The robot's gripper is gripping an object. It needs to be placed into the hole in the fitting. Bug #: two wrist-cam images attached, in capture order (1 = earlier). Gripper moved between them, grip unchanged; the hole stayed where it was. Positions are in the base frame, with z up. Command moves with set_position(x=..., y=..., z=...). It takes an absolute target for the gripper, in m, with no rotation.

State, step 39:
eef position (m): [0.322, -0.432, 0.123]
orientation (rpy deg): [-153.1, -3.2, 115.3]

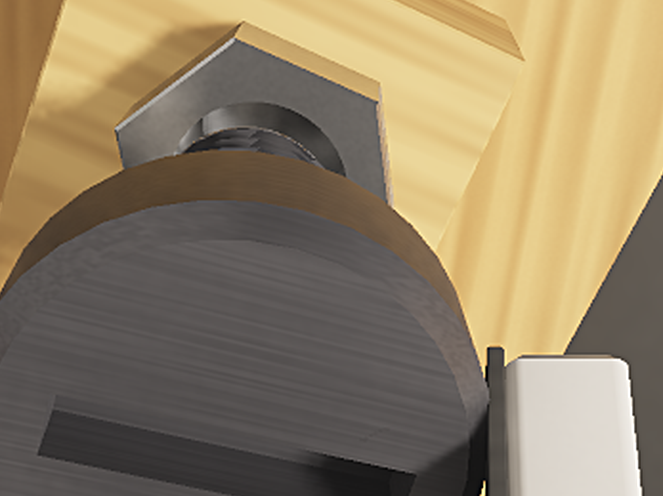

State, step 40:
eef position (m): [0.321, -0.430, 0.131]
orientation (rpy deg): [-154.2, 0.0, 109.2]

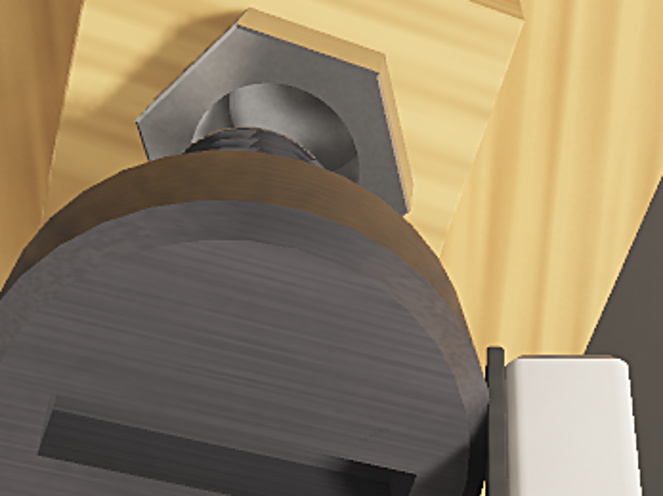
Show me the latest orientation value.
[-154.2, 0.0, 109.2]

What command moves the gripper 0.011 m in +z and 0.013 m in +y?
set_position(x=0.321, y=-0.417, z=0.142)

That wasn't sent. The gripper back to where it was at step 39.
set_position(x=0.322, y=-0.432, z=0.123)
